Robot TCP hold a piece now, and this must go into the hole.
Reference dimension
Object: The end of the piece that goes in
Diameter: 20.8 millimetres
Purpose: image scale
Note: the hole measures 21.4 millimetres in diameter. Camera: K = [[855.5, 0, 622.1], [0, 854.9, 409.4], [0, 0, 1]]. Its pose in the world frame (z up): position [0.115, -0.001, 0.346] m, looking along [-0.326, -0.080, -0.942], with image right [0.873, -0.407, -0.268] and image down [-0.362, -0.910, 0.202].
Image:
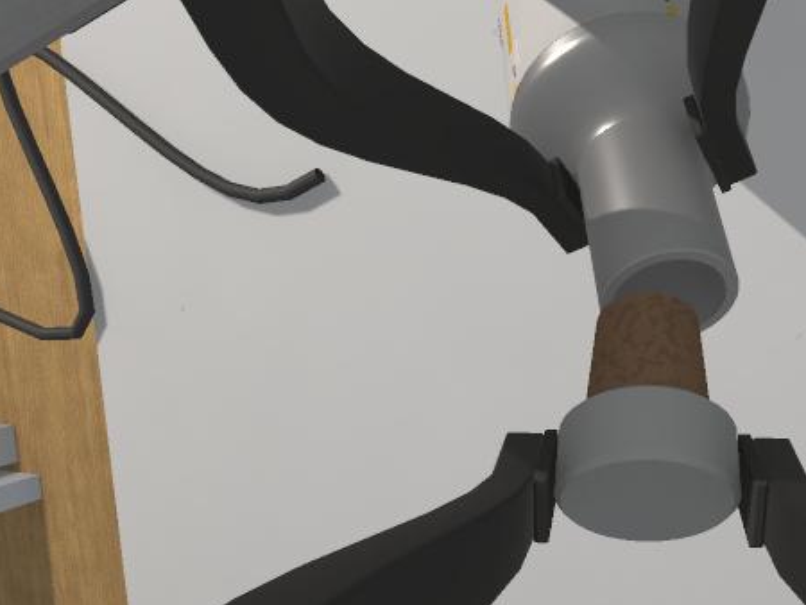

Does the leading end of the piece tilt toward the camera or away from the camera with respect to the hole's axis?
Away
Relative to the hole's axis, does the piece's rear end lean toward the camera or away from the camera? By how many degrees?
Toward, 2°
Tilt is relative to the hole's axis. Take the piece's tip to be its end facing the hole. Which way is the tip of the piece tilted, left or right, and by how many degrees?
Right, 9 degrees
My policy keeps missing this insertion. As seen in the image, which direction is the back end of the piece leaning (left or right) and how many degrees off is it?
Left, 9 degrees
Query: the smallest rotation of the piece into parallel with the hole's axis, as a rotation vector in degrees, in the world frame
[5, 5, 6]
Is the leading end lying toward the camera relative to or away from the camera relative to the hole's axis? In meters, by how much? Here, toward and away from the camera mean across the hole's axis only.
Toward, 0.0023 m
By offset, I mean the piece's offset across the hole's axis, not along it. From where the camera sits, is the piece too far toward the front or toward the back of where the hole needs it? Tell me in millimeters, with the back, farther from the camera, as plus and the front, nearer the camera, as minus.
-2.3 mm
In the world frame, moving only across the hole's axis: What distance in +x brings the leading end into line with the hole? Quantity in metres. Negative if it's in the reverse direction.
0.0040
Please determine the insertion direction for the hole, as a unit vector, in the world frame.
[0.00, 0.77, -0.64]
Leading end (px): [647, 326]
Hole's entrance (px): [669, 299]
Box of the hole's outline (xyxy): [612, 259, 726, 336]
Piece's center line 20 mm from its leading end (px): [647, 419]
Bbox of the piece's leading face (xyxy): [596, 292, 699, 357]
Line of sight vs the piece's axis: 51°
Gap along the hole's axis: 0.0068 m
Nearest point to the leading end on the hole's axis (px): [676, 328]
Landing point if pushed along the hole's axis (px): [641, 297]
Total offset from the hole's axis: 0.0055 m
